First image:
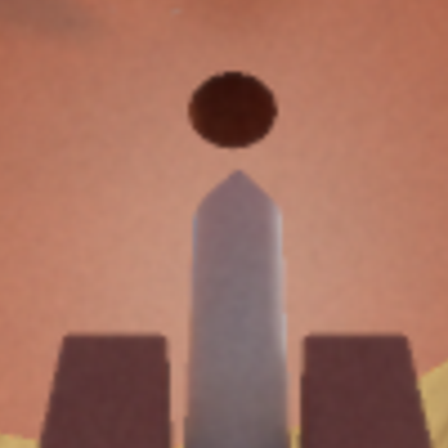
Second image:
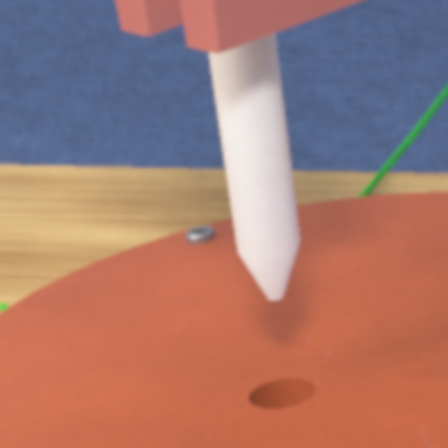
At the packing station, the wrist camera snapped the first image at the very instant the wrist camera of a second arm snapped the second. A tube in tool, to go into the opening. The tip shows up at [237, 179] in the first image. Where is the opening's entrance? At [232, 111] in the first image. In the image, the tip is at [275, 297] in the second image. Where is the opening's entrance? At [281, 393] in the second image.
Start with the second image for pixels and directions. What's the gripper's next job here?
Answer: Shift the tube 0.9 mm left. Then guide it straight in.
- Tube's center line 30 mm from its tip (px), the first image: [237, 363]
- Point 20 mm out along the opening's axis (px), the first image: [232, 208]
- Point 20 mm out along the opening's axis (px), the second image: [266, 270]
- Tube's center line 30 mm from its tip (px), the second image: [248, 94]
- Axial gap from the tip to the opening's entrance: 15.7 mm
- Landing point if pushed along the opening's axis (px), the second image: [287, 392]
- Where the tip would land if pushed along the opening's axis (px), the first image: [237, 105]

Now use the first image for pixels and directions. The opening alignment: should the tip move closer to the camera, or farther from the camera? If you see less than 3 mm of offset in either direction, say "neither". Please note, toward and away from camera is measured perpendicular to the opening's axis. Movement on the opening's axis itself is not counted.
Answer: neither
